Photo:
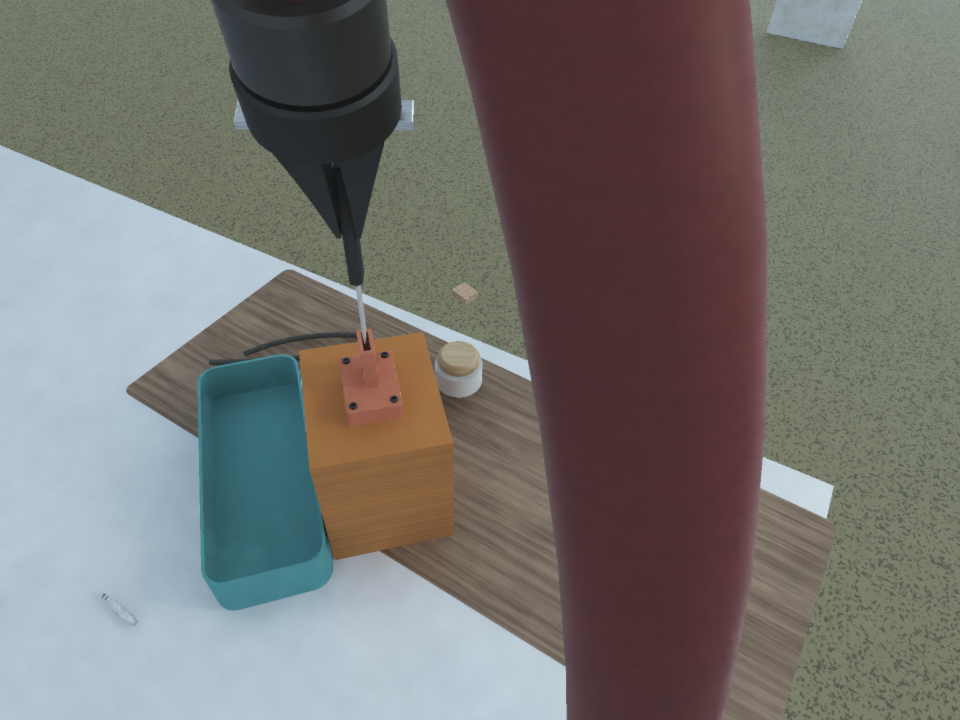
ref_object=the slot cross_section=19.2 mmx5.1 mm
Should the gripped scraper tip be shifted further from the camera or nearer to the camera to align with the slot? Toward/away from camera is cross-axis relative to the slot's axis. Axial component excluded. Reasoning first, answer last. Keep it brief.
Lower end at (365, 336), slot at (365, 341)
Gap along the axis ≈ 6.8 mm
Pushed straight in, it lands at (366, 344)
Its miss has a component of 3.0 px nearer to the camera
Scale that way ≈ 1.0 px/mm
Offset = 3.0 / 1.0 = 3.0 mm
=> further

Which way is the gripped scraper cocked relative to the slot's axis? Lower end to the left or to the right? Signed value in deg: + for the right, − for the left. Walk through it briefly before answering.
Lower end at (365, 336)
50 mm back along its center line: (356, 277)
If it were straight, that would be at (357, 280)
The difference has a component of 0.1 px to the left
At about 1.59 px/mm, that's 0.1 / 1.59 = 0.1 mm
Its rear end leans asin(0.1 / 50) = 0° that way
=> 0

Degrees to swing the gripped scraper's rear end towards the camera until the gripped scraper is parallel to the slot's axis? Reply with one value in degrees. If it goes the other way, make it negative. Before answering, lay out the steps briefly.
If it were straight, the gripped scraper would be seen about 46° from end-on
It's seen about 50° from end-on
Its rear end leans 50 - 46 = 4° further from the camera, so its lower end points nearer to the camera
=> 4

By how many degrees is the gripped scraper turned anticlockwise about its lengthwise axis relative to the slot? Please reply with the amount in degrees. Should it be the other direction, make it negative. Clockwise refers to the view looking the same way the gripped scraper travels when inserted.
-9

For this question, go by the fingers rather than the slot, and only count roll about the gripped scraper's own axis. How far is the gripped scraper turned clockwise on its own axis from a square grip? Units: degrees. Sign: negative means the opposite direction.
-3
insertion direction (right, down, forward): [-0.03, 0.69, 0.73]
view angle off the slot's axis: 46°
